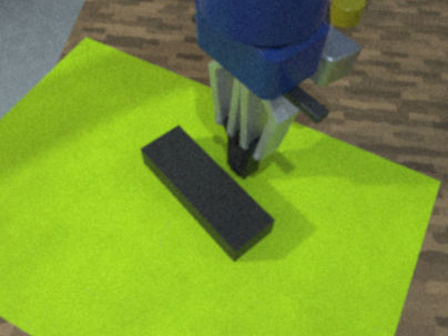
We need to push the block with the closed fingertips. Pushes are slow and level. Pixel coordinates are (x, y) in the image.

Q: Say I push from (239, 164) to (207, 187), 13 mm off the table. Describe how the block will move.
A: It slides along with almost no turn.
